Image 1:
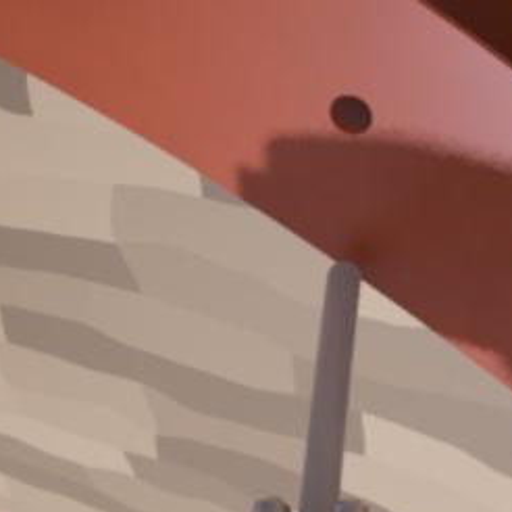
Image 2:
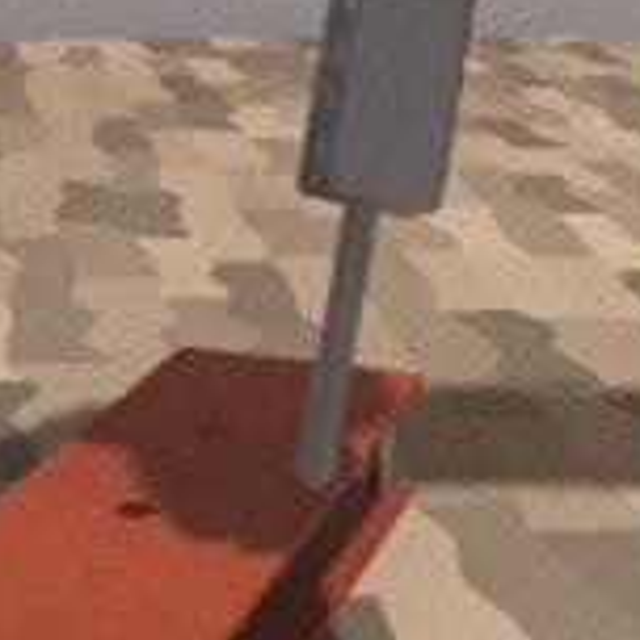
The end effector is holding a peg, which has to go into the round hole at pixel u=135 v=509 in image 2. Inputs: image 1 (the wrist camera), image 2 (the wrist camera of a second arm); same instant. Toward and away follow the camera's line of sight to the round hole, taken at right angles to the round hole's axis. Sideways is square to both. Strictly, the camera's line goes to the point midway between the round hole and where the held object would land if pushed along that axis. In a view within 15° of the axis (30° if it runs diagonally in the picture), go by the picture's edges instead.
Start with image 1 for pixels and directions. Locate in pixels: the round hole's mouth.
x=350, y=114
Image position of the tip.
x=345, y=265
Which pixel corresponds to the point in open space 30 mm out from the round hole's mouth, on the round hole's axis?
x=242, y=233
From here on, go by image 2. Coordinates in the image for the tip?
x=310, y=488
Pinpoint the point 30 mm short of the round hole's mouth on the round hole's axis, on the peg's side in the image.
x=135, y=306
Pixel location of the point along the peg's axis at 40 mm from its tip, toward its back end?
x=360, y=215
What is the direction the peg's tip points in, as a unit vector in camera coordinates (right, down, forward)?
[-0.18, 0.98, 0.01]
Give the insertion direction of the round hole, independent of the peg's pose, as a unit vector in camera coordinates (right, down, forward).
[0.01, 0.94, 0.33]
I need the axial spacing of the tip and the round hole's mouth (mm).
1.7 mm
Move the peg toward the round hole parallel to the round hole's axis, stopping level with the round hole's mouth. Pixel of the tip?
x=310, y=499
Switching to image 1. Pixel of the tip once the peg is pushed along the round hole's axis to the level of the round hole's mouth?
x=349, y=258
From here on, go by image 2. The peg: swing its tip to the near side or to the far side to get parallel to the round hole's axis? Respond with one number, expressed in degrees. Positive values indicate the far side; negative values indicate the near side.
19
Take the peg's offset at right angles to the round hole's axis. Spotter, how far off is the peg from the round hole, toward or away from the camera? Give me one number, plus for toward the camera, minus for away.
-4.9 mm
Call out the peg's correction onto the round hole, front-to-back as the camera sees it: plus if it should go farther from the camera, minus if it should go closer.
-4.9 mm
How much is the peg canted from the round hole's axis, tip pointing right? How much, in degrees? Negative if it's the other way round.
-10
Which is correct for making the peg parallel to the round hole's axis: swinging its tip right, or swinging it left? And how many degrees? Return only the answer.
Right, 10°
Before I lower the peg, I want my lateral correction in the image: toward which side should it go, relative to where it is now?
The left.
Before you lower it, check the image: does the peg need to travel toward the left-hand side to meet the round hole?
Yes
